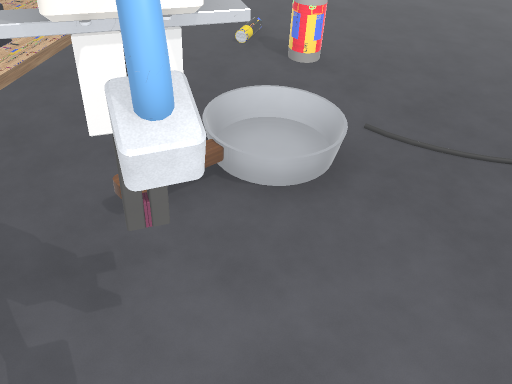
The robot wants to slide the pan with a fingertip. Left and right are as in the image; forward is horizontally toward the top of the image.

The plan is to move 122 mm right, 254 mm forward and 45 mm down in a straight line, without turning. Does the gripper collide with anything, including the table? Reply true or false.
false
